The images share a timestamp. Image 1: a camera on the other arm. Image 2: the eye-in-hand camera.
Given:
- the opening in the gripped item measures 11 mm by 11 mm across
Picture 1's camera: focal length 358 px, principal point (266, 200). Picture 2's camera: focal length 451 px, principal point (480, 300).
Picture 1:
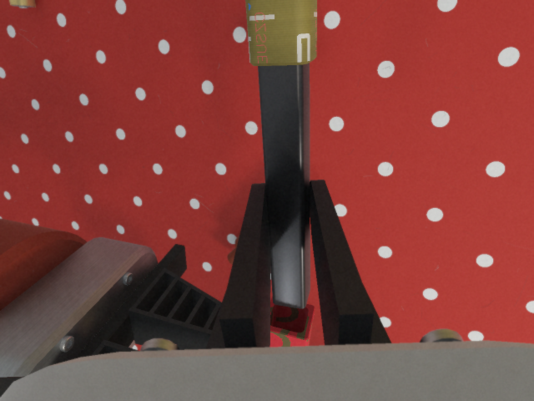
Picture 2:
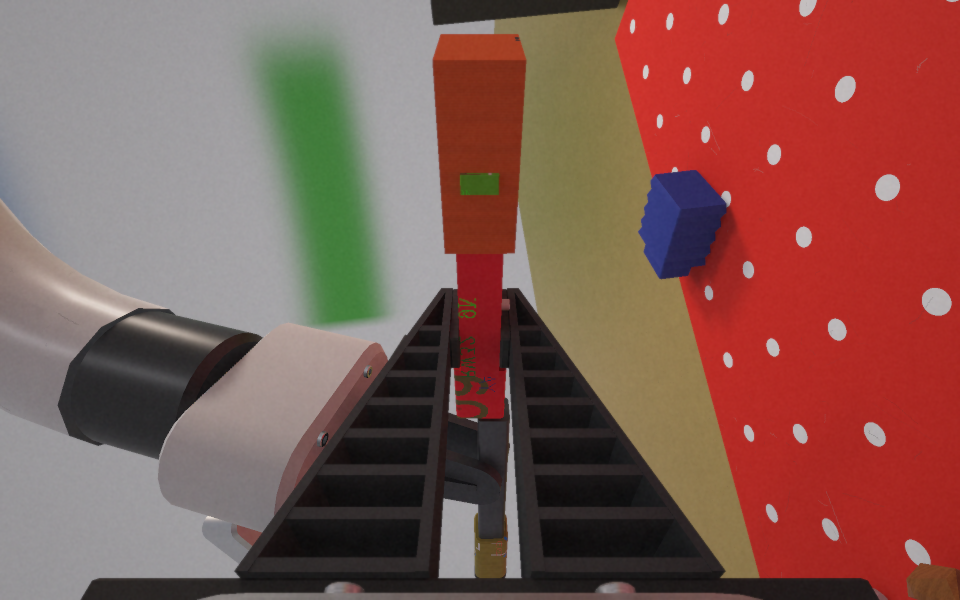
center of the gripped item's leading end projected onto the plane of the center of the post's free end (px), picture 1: (288, 304)
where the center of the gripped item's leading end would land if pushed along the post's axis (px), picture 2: (480, 409)
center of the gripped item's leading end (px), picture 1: (288, 316)
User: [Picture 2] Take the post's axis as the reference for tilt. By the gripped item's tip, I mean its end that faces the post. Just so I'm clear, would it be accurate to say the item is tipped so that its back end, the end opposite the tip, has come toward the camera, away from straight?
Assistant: Yes
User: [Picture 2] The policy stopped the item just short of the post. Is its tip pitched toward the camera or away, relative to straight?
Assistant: Its tip is pitched away from the camera.
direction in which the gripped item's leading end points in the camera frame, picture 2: [0.00, 0.76, 0.65]
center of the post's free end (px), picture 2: (493, 409)
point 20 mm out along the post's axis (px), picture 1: (293, 341)
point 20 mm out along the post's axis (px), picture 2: (494, 362)
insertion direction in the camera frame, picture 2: [0.00, 0.83, 0.56]
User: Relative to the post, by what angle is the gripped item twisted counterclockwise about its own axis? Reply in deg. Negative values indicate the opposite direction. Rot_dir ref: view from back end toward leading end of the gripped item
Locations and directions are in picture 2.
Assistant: -1
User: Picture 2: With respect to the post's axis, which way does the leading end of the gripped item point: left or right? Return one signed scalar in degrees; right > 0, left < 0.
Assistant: 0
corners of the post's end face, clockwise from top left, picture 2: (477, 397), (508, 397), (510, 421), (477, 421)
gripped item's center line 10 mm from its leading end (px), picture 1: (286, 338)
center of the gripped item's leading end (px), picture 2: (480, 399)
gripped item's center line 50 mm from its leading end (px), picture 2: (479, 273)
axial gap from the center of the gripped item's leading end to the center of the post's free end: 4.6 mm
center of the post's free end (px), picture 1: (291, 295)
